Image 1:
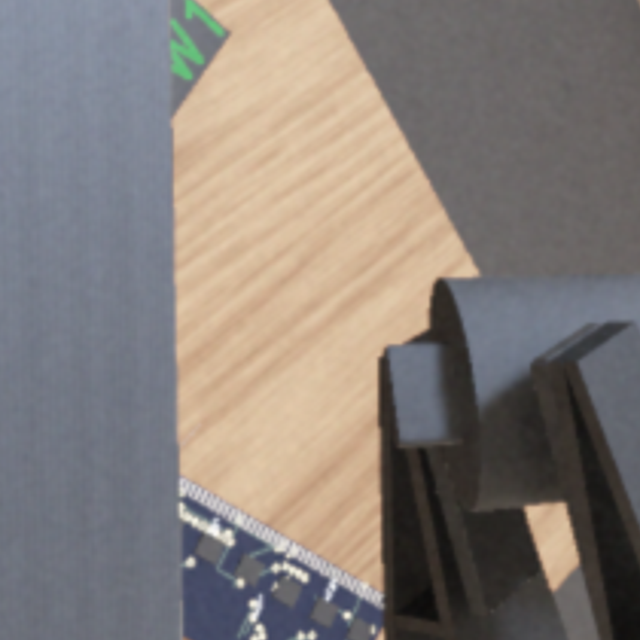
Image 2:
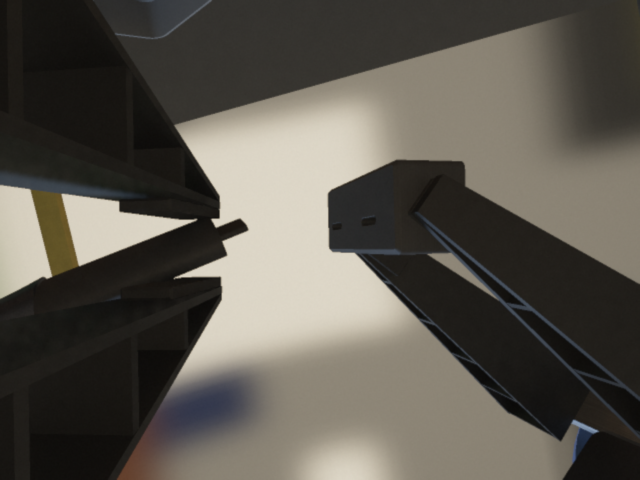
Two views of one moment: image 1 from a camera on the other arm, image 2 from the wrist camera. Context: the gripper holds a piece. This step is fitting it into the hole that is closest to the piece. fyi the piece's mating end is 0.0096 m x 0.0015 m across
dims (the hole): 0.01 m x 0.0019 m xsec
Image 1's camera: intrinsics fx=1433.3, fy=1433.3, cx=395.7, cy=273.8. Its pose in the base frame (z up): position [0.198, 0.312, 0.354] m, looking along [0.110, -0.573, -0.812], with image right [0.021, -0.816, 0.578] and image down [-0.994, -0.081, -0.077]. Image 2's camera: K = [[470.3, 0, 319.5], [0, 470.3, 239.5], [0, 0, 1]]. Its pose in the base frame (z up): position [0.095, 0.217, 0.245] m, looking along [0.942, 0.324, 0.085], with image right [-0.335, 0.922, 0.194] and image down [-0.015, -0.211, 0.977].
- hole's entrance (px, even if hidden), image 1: (124, 442)
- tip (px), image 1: (390, 395)
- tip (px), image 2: (244, 224)
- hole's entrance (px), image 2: (368, 221)
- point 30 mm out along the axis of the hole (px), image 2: (241, 222)
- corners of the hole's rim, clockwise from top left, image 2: (361, 218), (375, 215), (375, 224), (361, 226)
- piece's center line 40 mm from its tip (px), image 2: (65, 295)
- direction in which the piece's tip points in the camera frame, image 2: [0.90, -0.38, 0.23]
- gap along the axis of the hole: 29.2 mm
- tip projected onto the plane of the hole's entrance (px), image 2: (365, 222)
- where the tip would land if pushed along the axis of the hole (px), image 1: (126, 420)

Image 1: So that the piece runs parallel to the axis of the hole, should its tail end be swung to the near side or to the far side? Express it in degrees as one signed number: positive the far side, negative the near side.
21

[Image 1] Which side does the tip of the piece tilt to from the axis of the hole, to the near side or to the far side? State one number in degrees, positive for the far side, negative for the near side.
21

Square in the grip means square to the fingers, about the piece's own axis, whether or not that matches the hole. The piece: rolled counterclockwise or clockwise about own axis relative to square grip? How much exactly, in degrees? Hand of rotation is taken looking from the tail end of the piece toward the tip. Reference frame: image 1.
clockwise, 15°

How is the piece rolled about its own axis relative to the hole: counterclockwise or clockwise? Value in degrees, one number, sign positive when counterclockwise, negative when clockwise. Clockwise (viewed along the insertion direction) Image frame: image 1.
-15

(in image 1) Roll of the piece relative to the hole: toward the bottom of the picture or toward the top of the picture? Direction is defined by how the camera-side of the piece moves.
up

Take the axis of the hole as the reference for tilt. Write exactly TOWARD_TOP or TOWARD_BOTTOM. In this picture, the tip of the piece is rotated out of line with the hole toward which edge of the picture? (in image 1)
TOWARD_TOP

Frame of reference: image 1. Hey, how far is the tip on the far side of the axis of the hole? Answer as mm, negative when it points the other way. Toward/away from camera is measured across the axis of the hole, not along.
-0.4

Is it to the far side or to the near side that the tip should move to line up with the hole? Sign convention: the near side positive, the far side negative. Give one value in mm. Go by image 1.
-0.4
